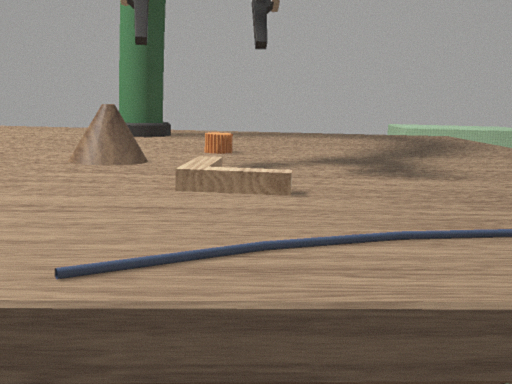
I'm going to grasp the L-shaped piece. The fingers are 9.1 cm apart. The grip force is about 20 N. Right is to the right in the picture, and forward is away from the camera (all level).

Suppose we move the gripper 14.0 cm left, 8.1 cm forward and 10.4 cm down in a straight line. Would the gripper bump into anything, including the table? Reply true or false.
true
